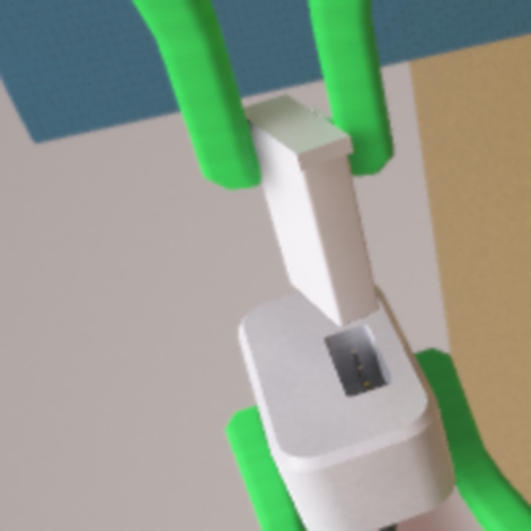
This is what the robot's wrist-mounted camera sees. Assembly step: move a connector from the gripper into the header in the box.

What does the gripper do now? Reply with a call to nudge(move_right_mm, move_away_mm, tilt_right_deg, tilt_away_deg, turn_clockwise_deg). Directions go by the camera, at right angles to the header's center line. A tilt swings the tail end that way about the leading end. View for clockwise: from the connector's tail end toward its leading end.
nudge(0.3, -5.5, -3, 0, 16)
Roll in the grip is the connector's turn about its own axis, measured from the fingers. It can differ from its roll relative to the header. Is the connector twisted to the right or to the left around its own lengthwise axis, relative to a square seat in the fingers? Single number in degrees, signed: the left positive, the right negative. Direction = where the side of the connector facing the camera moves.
-30
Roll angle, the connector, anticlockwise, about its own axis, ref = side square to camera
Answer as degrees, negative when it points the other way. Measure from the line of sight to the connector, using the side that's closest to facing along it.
21
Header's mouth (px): x=357, y=359
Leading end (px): x=334, y=296
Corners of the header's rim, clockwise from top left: x=322, y=337, x=367, y=323, x=394, y=383, x=347, y=398
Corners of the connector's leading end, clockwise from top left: x=289, y=282, x=329, y=265, x=381, y=310, x=340, y=328
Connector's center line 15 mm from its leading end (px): x=310, y=198
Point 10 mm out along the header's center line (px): x=339, y=302
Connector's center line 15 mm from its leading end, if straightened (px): x=303, y=200
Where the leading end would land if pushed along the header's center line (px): x=348, y=339
